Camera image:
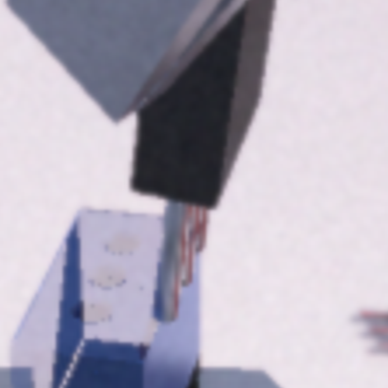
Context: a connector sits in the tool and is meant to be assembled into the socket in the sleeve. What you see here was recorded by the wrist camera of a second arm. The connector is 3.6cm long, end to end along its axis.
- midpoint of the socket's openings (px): (108, 275)
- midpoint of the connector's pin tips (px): (179, 280)
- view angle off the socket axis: 57 degrees
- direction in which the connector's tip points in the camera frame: [-0.09, 0.76, 0.64]
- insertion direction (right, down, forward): [0.04, 0.78, 0.62]
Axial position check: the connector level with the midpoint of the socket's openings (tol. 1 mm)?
yes
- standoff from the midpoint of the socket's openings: 0.2 mm
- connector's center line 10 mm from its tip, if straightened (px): (176, 115)
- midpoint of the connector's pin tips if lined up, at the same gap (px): (108, 271)
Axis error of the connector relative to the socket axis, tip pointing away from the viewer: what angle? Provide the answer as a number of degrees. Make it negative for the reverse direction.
2
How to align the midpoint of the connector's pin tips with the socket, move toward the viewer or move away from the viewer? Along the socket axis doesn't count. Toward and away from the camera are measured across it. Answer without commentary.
away
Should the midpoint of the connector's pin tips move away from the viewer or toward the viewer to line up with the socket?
away
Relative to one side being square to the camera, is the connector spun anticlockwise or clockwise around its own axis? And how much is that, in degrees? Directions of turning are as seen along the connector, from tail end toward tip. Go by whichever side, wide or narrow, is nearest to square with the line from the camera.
8 degrees clockwise
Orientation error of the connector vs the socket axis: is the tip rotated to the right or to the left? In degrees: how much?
7 degrees left
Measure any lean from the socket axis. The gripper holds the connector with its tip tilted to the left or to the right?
The tip is tilted to the left.
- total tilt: 7 degrees
